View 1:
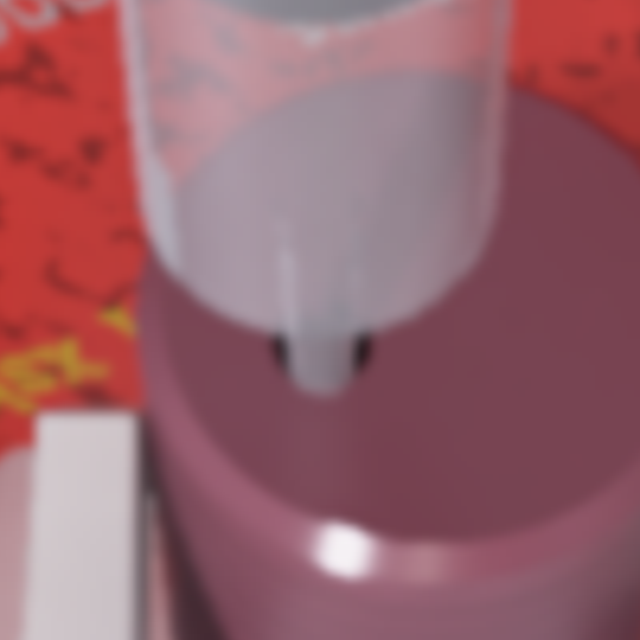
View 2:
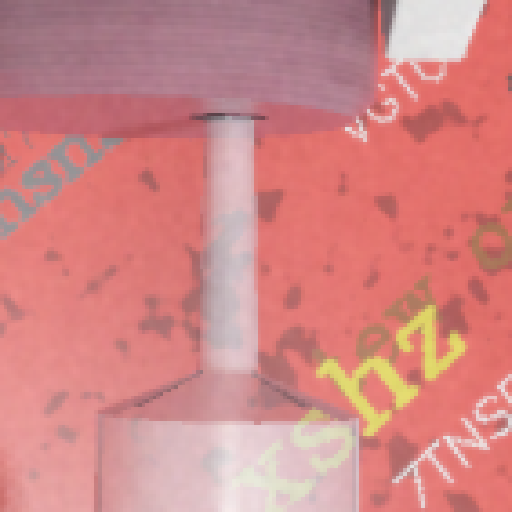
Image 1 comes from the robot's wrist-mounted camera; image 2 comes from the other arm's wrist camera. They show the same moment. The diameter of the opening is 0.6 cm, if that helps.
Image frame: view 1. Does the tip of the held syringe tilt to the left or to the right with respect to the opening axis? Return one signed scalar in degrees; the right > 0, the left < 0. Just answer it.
0.5
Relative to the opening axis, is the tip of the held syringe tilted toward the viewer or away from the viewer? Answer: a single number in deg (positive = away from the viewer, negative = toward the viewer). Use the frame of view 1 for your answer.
0.0
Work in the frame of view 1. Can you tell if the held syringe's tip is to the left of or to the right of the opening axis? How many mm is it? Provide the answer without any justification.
0 mm
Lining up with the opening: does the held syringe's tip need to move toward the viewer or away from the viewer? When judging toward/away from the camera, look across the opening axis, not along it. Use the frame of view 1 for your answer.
Away
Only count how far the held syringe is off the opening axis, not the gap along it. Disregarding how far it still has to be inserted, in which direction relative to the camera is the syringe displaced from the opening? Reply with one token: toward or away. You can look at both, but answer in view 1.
toward
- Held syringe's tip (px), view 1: [322, 367]
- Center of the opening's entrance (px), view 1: [322, 342]
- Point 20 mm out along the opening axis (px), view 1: [322, 167]
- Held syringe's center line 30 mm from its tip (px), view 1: [317, 91]
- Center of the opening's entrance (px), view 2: [227, 117]
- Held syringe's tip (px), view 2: [229, 119]
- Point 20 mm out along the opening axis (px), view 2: [223, 386]
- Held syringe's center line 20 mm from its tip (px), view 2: [227, 393]
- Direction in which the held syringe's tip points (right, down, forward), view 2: [0.01, -1.00, 0.09]
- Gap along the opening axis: 0 mm
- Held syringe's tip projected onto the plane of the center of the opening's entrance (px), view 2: [229, 114]
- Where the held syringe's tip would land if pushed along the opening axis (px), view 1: [321, 370]
